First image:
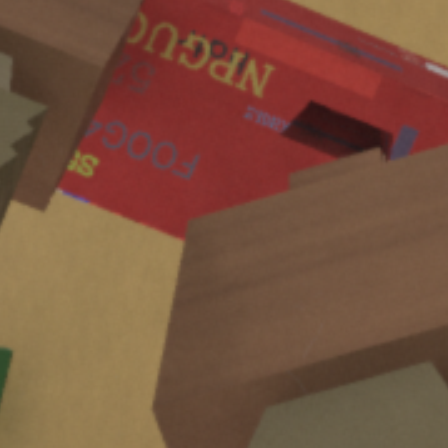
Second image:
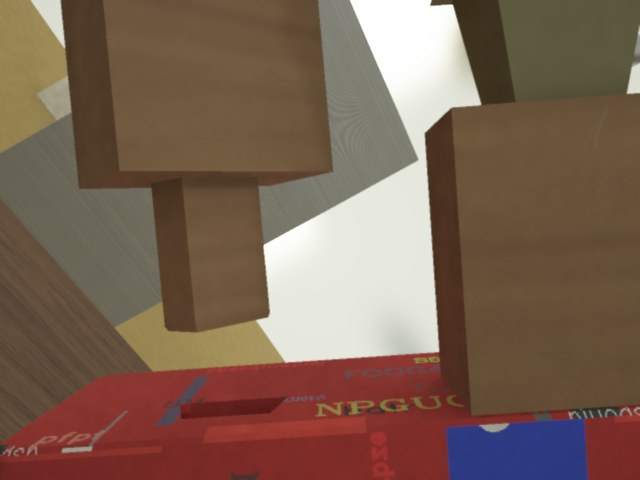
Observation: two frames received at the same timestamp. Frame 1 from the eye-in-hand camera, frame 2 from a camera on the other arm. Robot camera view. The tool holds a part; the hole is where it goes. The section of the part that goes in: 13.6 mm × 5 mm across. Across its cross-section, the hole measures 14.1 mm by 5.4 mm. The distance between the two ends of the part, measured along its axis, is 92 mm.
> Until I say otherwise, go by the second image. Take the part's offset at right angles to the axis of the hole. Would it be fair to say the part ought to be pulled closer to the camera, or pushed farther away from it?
pulled

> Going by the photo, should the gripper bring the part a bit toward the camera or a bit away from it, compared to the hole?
A bit toward the camera, 1.5 mm.

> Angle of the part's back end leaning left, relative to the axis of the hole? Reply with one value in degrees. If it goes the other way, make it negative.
+1

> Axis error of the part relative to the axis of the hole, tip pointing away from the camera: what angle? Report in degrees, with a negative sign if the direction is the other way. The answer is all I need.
-1

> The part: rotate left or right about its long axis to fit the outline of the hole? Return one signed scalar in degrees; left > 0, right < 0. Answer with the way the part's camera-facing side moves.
+40

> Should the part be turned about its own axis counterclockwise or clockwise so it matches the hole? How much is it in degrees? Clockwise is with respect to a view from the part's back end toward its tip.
40° clockwise

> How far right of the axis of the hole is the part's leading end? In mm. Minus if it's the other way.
+0.3

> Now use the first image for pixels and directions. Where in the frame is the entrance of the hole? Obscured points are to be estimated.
[343, 137]

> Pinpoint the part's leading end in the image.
[340, 180]

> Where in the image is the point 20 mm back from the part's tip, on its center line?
[349, 258]

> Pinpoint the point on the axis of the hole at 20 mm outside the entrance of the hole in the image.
[349, 200]

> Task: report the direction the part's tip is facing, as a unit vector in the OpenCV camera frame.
[-0.02, -0.24, 0.97]

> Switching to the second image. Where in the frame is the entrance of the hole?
[229, 407]

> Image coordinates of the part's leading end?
[225, 322]

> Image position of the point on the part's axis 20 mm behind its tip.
[210, 163]

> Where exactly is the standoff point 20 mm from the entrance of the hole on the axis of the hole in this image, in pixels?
[217, 245]

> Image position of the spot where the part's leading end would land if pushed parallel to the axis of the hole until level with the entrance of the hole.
[231, 403]

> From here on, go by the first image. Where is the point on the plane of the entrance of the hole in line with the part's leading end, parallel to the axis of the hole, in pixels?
[338, 148]

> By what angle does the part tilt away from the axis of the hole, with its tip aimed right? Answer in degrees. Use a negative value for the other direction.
-1

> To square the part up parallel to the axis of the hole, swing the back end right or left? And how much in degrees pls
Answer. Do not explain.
1° left
